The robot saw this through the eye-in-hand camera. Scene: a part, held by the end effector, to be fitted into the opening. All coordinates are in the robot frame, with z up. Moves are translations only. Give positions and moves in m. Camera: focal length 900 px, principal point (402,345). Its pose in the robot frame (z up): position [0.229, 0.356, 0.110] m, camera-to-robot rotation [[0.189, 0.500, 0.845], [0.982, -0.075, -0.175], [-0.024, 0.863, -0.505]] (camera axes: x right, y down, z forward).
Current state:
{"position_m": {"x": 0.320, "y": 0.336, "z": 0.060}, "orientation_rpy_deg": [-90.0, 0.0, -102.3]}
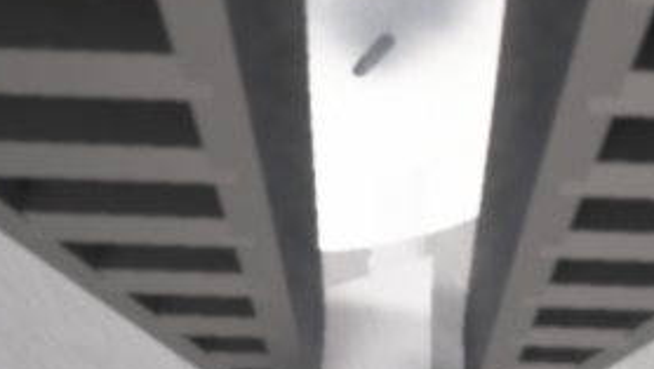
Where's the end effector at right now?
{"x": 0.320, "y": 0.336, "z": 0.060}

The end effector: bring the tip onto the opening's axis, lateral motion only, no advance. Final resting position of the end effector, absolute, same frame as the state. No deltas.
{"x": 0.311, "y": 0.334, "z": 0.060}
